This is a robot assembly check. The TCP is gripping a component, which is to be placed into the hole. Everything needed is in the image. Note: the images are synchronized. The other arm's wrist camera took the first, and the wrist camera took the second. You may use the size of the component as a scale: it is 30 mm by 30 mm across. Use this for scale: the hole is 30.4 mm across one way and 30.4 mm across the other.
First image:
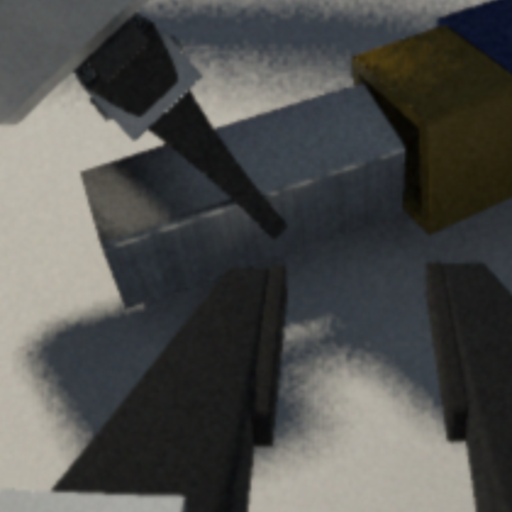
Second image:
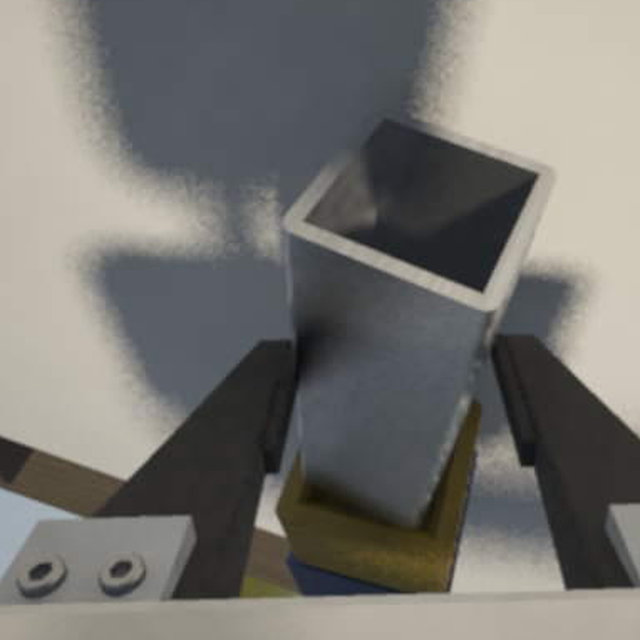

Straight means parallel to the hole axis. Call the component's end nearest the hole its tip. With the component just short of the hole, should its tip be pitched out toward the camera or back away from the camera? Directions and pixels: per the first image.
Back away from the camera
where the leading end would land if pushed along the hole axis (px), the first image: (390, 145)
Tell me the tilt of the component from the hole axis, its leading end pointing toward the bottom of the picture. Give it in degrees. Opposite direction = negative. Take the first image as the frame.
4
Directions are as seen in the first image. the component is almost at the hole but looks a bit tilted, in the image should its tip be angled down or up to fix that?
its tip should be angled up.
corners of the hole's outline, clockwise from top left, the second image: (344, 390), (456, 416), (430, 531), (305, 498)
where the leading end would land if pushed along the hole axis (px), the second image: (384, 456)
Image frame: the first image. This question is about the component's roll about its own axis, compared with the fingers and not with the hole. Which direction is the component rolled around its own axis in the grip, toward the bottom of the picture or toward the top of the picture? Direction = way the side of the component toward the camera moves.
down
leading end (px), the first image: (381, 148)
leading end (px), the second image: (383, 450)
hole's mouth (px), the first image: (390, 145)
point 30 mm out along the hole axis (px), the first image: (300, 182)
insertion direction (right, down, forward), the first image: [0.87, -0.37, 0.33]
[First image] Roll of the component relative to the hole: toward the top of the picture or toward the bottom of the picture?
down
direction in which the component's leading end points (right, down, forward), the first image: [0.92, -0.31, 0.25]
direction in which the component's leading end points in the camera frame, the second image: [-0.09, 0.61, 0.78]
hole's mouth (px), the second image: (384, 455)
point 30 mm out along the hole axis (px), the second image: (380, 394)
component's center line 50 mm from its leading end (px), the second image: (403, 337)
